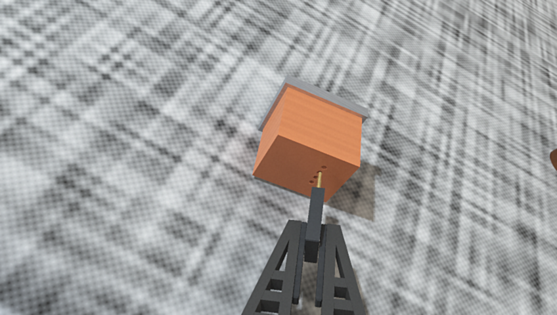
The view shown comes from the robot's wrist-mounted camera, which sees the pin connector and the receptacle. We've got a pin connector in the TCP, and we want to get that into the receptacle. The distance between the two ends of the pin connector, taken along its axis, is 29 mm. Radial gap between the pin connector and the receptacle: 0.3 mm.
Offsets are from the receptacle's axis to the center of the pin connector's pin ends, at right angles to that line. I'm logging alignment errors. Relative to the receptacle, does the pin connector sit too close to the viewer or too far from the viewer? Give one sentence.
It sits too close to the viewer.
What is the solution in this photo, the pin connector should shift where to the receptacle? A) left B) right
A
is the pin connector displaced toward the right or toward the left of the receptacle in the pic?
toward the right
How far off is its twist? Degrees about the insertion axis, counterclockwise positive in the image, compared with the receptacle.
+23.0
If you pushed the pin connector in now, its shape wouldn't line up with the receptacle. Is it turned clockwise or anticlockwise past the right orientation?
It's turned anticlockwise past it.
